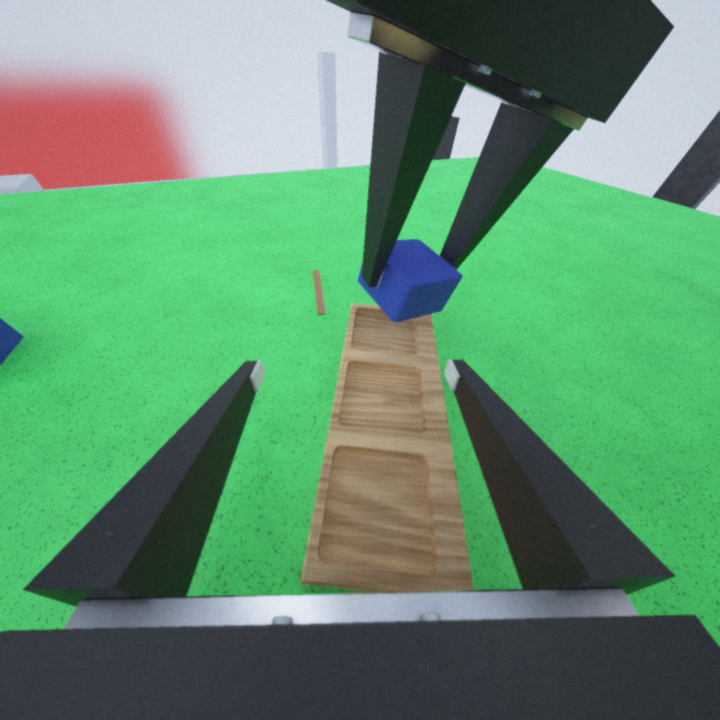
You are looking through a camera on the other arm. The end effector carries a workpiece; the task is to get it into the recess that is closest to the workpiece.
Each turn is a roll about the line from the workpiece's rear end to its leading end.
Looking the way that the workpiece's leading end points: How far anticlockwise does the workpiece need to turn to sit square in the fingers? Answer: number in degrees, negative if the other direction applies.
-8
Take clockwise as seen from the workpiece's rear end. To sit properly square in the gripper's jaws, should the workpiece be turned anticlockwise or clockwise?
Clockwise
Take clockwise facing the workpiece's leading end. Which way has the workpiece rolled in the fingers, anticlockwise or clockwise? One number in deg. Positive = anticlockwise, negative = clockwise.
-8
